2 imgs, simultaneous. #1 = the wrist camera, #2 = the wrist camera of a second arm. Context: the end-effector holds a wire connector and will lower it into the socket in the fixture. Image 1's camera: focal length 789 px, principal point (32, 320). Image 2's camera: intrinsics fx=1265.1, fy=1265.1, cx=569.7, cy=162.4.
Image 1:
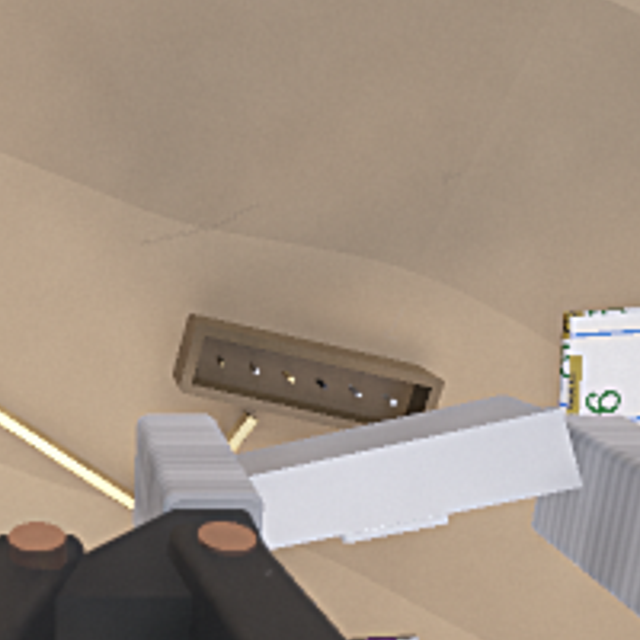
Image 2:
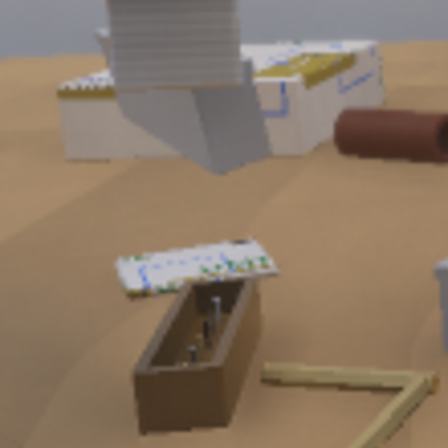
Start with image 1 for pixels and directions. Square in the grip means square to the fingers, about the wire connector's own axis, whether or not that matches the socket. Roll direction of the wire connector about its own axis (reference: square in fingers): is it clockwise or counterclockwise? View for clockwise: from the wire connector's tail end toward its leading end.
counterclockwise

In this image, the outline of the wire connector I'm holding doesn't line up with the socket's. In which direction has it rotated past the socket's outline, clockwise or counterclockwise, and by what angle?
Counterclockwise, 29°.

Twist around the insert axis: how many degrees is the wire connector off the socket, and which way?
29°, counterclockwise

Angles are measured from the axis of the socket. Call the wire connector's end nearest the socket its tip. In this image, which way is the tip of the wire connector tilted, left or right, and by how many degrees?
Right, 8 degrees

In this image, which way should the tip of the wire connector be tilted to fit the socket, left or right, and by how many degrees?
Left, 8 degrees

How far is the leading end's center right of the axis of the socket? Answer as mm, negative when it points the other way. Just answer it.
-2.5

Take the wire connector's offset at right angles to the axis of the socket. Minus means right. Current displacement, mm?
2.5 mm

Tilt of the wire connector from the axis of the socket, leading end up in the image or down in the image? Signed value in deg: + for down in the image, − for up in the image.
9

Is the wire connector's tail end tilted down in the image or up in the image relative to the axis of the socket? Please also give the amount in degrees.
up, 9°

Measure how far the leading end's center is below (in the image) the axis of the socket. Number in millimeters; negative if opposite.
1.7

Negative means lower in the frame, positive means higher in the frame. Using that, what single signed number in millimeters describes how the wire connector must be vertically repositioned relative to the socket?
+1.7 mm
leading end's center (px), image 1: (356, 459)
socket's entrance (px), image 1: (310, 386)
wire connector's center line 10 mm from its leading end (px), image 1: (374, 477)
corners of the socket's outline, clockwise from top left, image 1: (204, 335), (432, 387), (415, 435), (191, 384)
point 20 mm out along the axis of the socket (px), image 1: (352, 425)
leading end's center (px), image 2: (192, 135)
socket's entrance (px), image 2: (201, 319)
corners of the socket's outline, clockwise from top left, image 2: (193, 283), (246, 279), (210, 362), (146, 368)
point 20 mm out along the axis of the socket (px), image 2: (187, 193)
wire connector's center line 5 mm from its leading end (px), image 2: (184, 104)
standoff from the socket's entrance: 29.1 mm
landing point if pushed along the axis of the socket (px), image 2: (213, 322)
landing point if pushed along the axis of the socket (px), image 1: (295, 395)

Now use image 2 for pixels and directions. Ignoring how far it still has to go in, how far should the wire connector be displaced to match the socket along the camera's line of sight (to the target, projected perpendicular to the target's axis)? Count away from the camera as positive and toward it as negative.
+2.5 mm

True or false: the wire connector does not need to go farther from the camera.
False
